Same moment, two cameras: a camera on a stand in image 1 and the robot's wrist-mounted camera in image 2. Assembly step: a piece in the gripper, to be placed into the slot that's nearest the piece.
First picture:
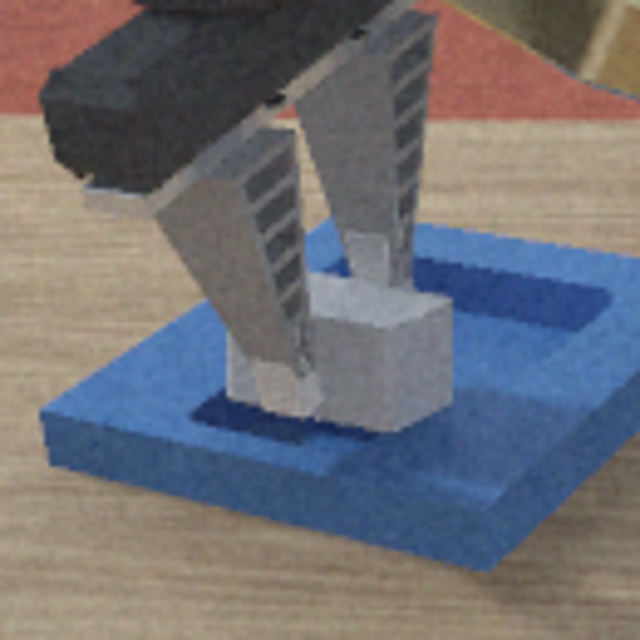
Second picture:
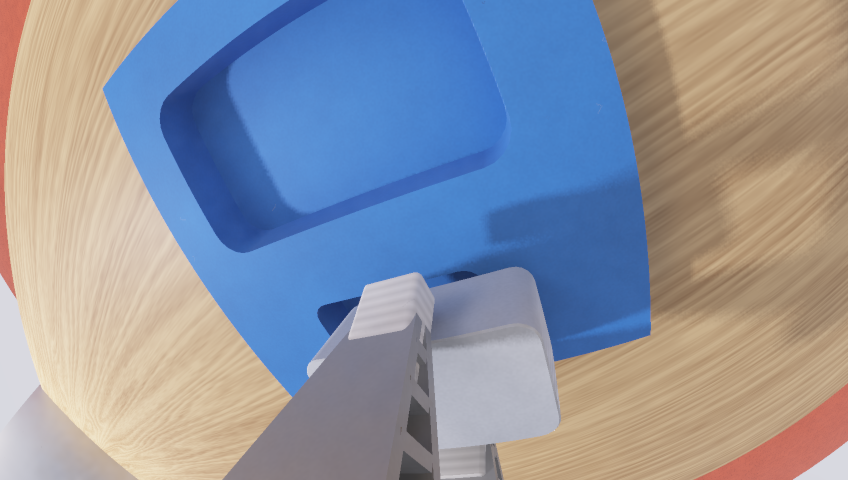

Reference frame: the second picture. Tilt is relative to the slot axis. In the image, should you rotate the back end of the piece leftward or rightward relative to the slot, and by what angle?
Rightward, 5°
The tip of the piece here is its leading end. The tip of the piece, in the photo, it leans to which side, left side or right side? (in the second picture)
right
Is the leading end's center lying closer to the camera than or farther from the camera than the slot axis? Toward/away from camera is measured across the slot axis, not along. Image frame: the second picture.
Closer
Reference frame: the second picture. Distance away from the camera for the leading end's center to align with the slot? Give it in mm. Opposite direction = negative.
+7
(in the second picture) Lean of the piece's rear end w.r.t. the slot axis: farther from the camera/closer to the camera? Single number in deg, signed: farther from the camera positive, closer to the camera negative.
-9
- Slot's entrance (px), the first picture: (299, 410)
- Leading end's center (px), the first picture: (339, 399)
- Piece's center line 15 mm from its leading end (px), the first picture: (339, 341)
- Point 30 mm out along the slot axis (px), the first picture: (284, 303)
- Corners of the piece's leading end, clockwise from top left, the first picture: (220, 397), (291, 367), (457, 401), (391, 434)
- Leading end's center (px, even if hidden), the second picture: (448, 336)
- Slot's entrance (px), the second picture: (408, 331)
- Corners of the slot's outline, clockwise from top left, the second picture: (310, 307), (477, 266), (509, 349), (358, 375)
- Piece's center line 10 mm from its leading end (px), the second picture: (442, 358)
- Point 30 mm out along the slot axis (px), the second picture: (385, 414)
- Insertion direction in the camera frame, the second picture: [0.15, -0.48, 0.87]
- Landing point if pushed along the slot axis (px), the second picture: (450, 322)
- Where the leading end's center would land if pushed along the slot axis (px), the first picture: (341, 420)
